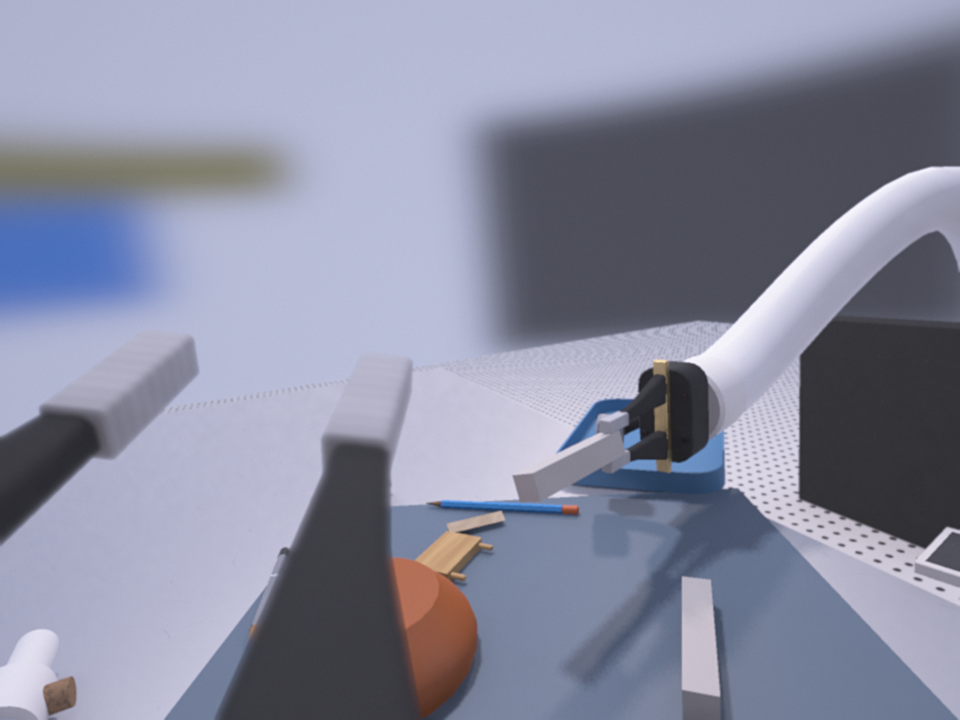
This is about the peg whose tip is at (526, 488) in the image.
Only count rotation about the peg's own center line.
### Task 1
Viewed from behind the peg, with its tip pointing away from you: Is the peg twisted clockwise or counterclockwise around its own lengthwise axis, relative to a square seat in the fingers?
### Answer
clockwise
